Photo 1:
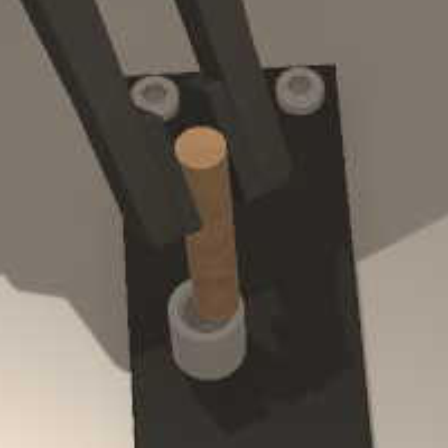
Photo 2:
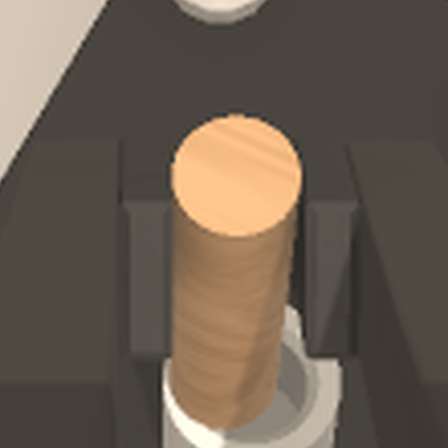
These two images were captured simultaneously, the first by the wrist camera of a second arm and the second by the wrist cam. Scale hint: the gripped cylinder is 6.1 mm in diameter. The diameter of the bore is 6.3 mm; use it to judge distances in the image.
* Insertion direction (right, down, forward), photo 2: [0.00, 0.44, 0.90]
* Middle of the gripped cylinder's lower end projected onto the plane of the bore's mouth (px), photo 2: x=222, y=378
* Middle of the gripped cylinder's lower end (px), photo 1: x=216, y=302
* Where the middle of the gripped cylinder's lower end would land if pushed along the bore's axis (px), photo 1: x=216, y=303
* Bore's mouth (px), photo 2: x=251, y=380
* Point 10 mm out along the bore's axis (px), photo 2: x=256, y=313
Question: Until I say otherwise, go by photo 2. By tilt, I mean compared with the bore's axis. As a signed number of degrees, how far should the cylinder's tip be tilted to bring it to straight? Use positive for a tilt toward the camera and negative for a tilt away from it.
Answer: +2.2°
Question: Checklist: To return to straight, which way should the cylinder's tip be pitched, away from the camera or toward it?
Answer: The tip should be pitched 2.2° toward the camera.
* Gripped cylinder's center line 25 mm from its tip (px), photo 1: x=203, y=174
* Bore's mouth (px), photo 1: x=205, y=308
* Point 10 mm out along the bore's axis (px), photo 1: x=202, y=262
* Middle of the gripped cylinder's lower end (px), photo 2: x=223, y=377
